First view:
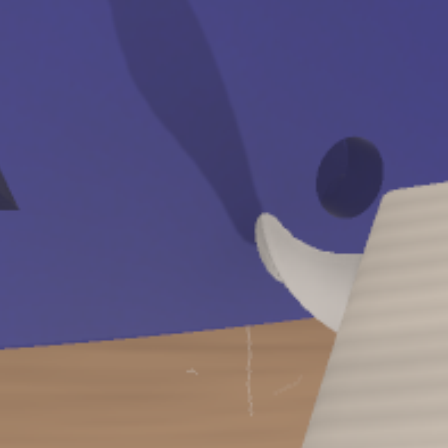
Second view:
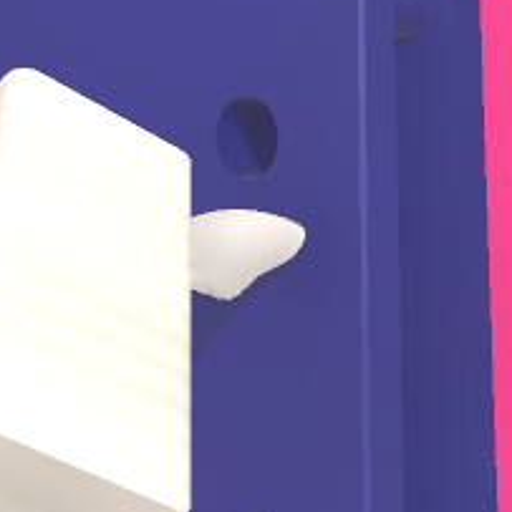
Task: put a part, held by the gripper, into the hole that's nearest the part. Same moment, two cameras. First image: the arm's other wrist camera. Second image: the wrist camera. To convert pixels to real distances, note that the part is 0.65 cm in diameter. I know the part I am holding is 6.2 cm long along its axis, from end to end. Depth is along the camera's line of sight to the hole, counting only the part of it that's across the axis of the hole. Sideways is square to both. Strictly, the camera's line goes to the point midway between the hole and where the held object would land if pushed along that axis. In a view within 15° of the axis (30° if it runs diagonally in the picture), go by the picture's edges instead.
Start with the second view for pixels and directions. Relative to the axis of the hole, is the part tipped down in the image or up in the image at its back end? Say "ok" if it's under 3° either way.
ok
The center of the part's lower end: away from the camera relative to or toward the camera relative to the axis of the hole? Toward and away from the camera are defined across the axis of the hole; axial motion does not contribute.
toward
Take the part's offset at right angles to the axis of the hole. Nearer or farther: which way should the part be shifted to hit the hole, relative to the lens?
Farther
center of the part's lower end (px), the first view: (275, 248)
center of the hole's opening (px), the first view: (350, 177)
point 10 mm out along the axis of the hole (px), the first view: (427, 211)
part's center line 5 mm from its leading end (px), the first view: (311, 268)
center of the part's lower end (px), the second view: (276, 245)
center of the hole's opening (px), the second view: (246, 136)
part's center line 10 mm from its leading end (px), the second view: (194, 259)
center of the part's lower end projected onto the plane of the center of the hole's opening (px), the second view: (290, 243)
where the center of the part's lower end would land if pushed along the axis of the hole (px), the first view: (261, 240)
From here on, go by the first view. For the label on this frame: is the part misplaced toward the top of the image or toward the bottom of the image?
Bottom
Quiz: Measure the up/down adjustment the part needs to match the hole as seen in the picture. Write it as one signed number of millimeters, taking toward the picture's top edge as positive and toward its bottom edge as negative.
+8 mm
